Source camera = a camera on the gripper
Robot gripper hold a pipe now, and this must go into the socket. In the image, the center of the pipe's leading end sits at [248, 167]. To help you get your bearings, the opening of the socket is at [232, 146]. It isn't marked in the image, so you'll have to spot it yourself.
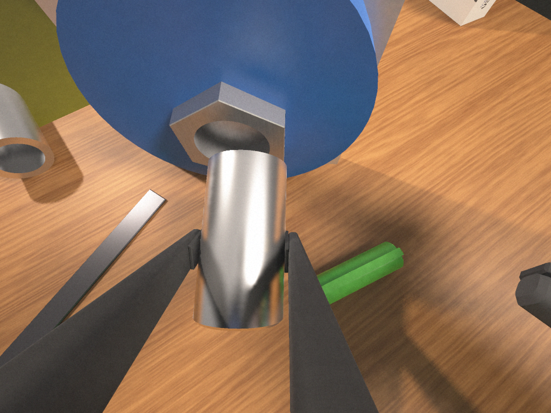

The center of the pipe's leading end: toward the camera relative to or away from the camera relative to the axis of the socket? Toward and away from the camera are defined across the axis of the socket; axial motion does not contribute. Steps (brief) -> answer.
Tip at [248, 167], socket at [232, 146]
Gap along the axis ≈ 13.7 mm
Pushed straight in, it lands at [250, 144]
Its miss has a component of 5.3 px toward the camera
Scale that way ≈ 1.13 px/mm
Offset = 5.3 / 1.13 = 4.7 mm
=> Toward

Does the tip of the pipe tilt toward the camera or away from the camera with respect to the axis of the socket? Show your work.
If it were straight, the pipe would be seen about 60° from end-on
It's seen about 69° from end-on
Its back end leans 69 - 60 = 9° away from the camera, so its tip points toward the camera
=> Toward

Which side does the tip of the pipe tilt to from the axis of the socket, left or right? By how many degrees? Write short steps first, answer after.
Tip at [248, 167]
50 mm back along its center line: [241, 270]
If it were straight, that would be at [238, 270]
The difference has a component of 3.8 px right
At about 2.3 px/mm, that's 3.8 / 2.3 = 1.7 mm
Its back end leans asin(1.7 / 50) = 2° that way, so its tip points left
=> Left, 2 degrees

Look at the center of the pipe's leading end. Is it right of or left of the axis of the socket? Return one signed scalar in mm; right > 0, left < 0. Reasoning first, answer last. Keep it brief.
Tip at [248, 167], socket at [232, 146]
Gap along the axis ≈ 13.7 mm
Pushed straight in, it lands at [250, 144]
Its miss has a component of 17.2 px right
Scale that way ≈ 1.93 px/mm
Offset = 17.2 / 1.93 = 8.9 mm
=> 8.9

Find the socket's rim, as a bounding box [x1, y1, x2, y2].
[194, 121, 269, 166]

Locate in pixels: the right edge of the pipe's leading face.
[285, 170]

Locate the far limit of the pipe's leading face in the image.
[245, 179]

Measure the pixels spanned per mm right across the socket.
1.9

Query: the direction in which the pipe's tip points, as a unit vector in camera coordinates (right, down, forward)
[0.03, -0.98, 0.21]

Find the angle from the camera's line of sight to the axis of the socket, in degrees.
56 degrees

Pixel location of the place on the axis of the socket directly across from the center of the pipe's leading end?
[230, 169]
